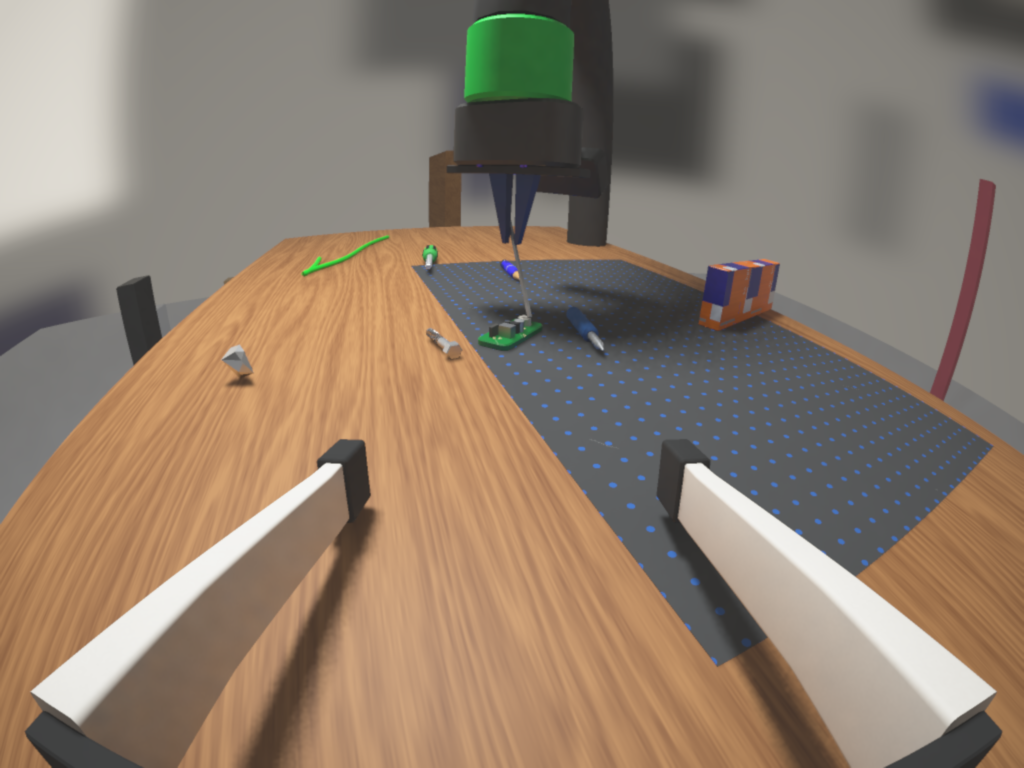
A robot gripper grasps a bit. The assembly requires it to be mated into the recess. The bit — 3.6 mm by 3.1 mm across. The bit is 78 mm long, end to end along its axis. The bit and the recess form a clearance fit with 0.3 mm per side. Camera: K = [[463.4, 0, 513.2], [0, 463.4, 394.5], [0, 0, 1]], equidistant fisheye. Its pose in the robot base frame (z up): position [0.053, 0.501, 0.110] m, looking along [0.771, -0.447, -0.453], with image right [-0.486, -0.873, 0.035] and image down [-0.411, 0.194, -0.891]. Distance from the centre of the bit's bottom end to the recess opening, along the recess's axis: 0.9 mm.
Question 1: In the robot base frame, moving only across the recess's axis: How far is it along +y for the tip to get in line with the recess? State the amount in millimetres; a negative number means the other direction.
+1.7
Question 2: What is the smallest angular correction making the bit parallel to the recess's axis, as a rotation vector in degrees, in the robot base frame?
[-4, -34, 0]
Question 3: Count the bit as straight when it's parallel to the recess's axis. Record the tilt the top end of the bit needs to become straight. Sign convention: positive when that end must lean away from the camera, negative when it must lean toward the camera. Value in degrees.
-31.4°
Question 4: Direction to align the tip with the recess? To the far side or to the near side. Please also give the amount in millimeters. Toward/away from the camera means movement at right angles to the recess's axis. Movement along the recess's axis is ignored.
Unclear from this view: somewhere between 0.0 mm and 11.0 mm to the far side. A closer look or another angle would help.
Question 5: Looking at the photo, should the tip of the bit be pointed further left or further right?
It should be pointed further left.
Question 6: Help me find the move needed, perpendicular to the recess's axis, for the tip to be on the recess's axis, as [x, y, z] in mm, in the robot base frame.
[3.5, 1.7, 0.0]
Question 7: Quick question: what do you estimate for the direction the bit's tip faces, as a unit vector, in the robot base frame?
[-0.56, 0.06, -0.83]
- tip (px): (529, 317)
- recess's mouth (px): (524, 317)
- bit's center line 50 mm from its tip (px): (515, 251)
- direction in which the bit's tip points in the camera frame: [0.19, 0.98, -0.08]
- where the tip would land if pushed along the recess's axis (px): (529, 318)
